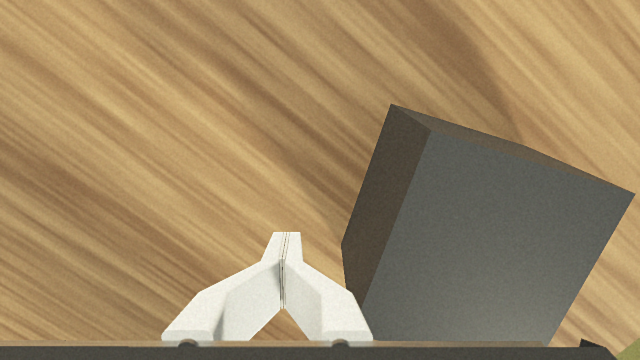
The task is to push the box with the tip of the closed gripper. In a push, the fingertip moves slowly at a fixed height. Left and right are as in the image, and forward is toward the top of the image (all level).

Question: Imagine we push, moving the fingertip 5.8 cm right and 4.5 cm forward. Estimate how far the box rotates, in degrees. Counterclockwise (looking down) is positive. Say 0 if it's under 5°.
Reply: -26

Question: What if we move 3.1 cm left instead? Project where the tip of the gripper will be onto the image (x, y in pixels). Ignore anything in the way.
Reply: (207, 254)

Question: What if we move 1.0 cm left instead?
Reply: (262, 254)

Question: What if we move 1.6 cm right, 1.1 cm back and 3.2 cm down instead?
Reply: (325, 243)
